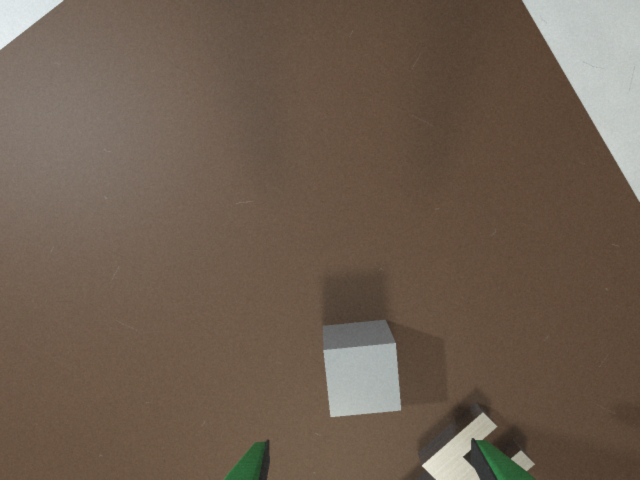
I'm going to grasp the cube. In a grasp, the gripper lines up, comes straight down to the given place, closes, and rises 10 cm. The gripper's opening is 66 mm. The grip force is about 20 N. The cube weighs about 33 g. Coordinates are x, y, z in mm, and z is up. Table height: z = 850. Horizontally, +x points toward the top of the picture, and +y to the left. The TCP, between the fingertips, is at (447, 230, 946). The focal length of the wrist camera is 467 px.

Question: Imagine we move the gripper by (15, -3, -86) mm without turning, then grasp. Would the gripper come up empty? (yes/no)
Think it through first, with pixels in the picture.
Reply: Open fingertips: (293, 321) and (423, 320)
Their height above the table: 10 mm
Way in: clear.
The fingers overlap it by 23 mm from their tips.
They only catch its edge, so the first finger pushes it aside.
Answer: yes

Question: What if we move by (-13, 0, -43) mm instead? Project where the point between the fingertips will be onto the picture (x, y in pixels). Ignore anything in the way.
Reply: (358, 418)

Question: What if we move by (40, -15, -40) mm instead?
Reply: (397, 298)

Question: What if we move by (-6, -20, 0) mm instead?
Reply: (430, 466)

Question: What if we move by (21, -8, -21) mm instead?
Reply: (387, 362)

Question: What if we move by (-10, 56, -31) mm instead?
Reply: (220, 426)

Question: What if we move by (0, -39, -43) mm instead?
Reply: (451, 388)
